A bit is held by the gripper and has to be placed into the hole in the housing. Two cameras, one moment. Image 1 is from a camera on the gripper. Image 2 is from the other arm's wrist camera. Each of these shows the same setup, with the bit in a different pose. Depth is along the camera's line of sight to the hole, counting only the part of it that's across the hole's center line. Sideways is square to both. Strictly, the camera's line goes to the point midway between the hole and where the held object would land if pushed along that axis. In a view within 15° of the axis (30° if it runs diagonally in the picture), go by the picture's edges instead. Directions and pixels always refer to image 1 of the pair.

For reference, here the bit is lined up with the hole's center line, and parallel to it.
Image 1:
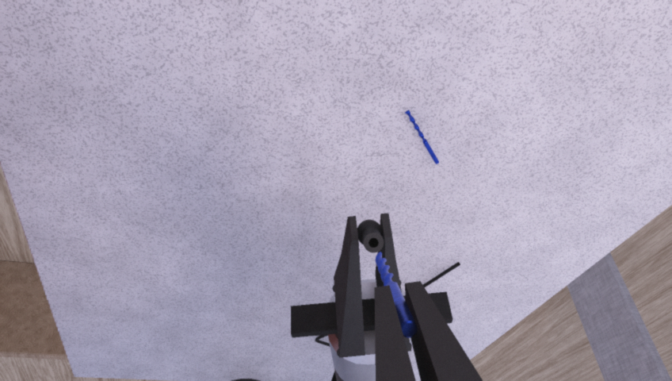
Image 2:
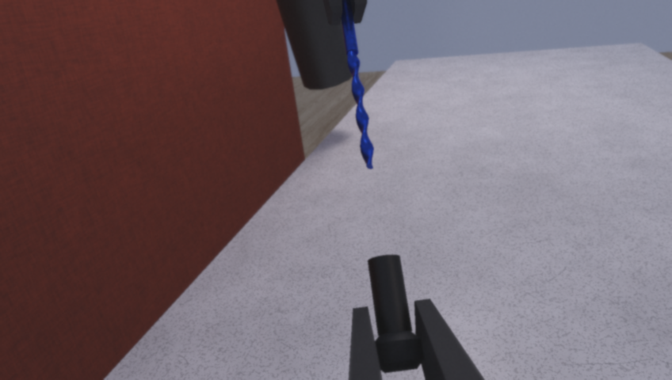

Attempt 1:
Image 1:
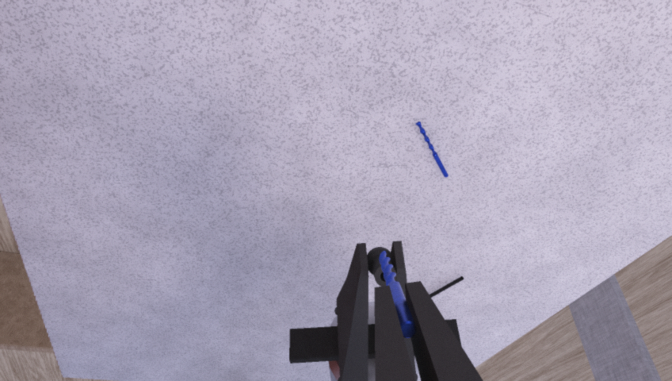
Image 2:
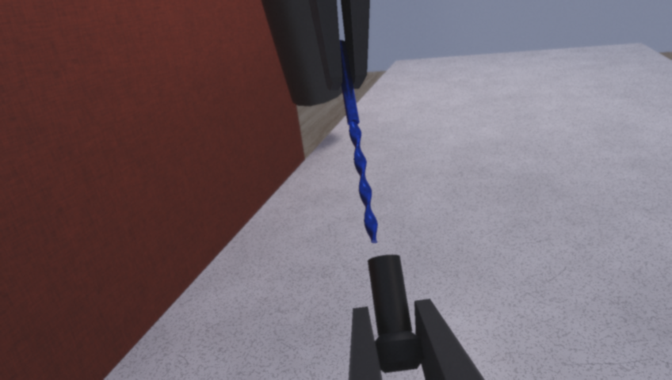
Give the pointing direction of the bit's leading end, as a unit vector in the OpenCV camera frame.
[0.01, -0.09, 1.00]

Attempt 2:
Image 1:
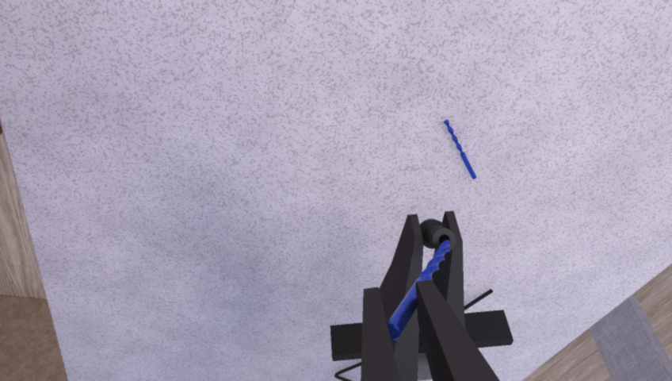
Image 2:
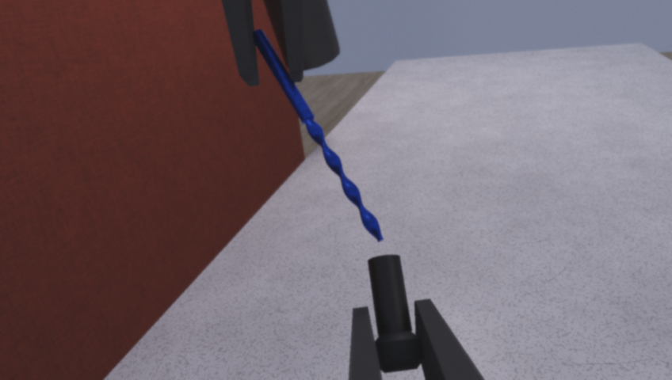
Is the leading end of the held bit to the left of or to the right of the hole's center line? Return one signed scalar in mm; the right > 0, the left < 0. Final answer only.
+0.1
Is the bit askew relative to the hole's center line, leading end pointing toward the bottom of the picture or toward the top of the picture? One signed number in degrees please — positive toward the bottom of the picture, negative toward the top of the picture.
-10
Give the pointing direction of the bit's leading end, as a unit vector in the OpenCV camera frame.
[0.37, -0.17, 0.91]

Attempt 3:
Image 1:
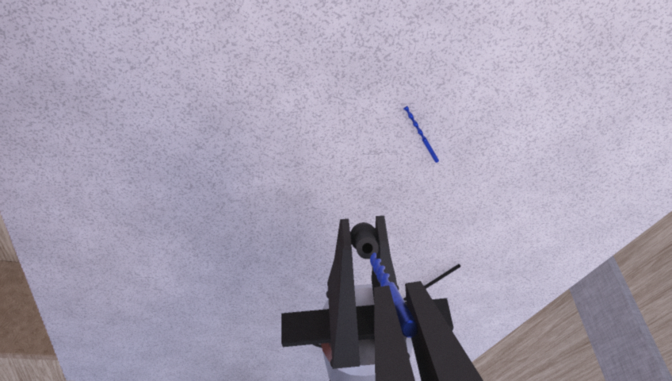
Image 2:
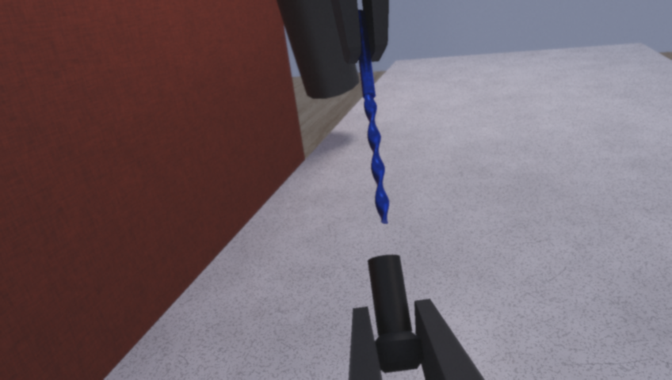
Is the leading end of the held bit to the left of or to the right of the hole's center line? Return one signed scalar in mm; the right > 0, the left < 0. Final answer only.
+1.5
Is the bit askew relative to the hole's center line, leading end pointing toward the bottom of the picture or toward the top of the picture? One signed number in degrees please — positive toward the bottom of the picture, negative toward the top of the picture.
0
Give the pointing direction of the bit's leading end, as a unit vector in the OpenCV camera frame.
[-0.05, -0.08, 1.00]
